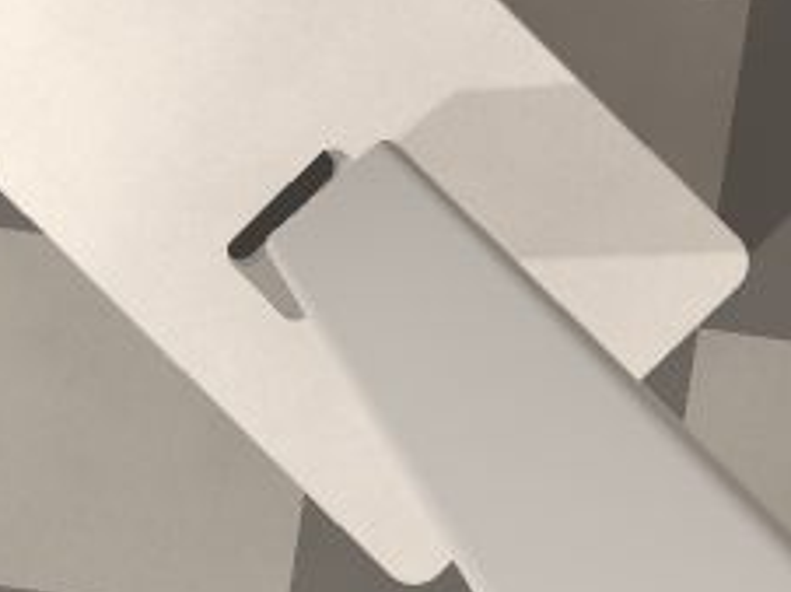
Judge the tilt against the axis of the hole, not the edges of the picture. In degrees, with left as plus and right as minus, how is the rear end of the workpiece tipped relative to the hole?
+5°
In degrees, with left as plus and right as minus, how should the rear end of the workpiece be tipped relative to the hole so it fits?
-5°
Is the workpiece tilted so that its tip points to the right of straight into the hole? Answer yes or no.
yes
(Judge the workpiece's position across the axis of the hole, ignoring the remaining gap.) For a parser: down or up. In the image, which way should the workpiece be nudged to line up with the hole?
down
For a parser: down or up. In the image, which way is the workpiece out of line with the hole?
up
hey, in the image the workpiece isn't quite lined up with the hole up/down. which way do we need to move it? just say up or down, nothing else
down
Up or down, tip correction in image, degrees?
Down 5°
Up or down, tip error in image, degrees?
Up 5°
